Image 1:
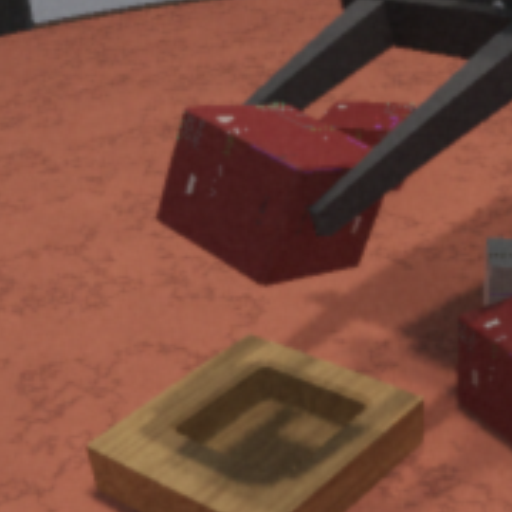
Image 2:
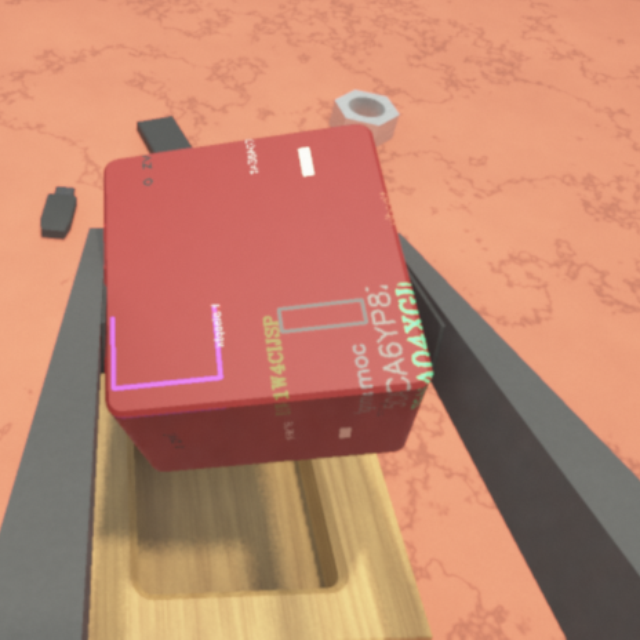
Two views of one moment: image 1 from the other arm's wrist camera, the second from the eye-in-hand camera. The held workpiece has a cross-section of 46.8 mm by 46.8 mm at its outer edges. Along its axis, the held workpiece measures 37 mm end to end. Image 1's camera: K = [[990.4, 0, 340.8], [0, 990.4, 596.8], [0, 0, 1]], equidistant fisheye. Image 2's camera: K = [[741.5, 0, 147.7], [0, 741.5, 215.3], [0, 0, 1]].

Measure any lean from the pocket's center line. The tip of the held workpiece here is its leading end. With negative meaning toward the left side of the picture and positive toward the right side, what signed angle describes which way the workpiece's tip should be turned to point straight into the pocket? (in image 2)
-7.9°
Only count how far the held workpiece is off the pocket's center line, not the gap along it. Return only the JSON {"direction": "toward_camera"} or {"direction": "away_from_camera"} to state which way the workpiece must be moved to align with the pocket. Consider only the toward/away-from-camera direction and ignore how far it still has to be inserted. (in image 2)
{"direction": "away_from_camera"}
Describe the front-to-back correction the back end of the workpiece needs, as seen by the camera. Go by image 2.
Leaning away from the camera
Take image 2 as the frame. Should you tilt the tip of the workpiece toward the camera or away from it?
toward
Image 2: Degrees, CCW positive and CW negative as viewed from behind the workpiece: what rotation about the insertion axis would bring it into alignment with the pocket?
2.0°
